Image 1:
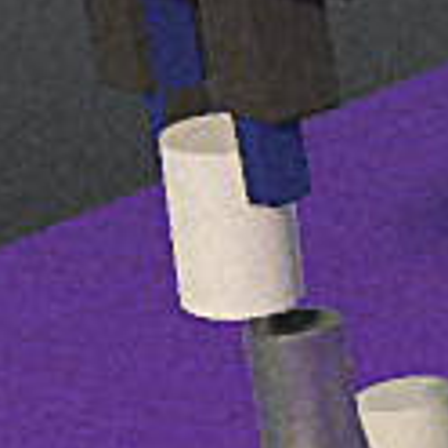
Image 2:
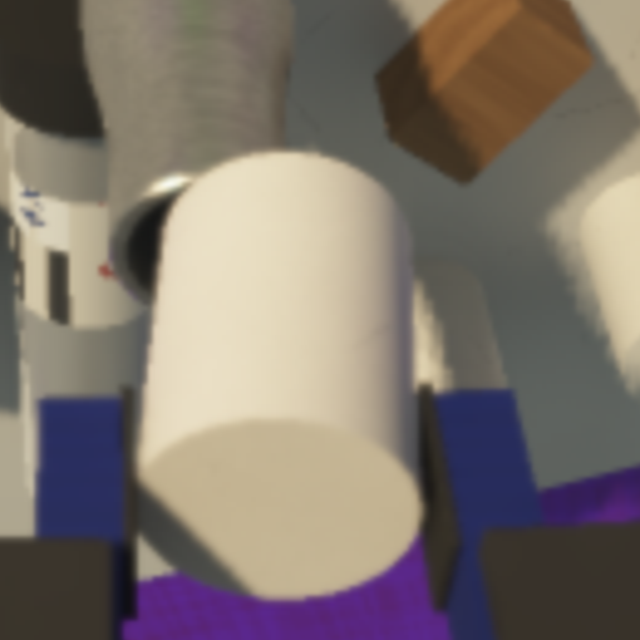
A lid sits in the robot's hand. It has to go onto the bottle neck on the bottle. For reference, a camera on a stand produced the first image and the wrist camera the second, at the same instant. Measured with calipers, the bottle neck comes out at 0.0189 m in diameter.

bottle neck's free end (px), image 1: [291, 322]
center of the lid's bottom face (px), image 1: [243, 297]
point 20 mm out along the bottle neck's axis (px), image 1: [272, 218]
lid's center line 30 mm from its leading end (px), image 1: [224, 143]
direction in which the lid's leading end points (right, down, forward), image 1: [0.02, 0.87, 0.49]
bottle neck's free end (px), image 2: [204, 251]
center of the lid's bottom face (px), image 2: [287, 246]
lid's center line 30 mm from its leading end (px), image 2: [276, 496]
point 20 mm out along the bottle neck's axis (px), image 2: [215, 402]
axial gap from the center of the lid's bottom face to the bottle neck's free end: 5.1 mm
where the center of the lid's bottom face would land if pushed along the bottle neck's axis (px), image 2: [282, 211]
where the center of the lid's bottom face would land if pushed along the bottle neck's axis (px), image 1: [247, 323]
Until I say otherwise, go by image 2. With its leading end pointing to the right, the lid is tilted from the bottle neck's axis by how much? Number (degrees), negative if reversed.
+6
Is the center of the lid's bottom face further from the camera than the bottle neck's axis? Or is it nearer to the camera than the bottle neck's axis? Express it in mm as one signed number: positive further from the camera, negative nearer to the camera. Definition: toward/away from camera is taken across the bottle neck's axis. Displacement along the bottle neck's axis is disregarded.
-4.2
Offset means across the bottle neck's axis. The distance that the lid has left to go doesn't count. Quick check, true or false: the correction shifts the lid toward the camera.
False
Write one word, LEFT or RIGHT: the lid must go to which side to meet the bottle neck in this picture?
LEFT
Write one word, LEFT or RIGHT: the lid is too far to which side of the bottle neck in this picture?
RIGHT
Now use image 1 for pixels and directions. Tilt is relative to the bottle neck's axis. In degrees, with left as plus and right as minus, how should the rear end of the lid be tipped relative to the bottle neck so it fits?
+4°
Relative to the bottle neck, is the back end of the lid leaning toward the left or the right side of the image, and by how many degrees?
Toward the right side, 4 degrees
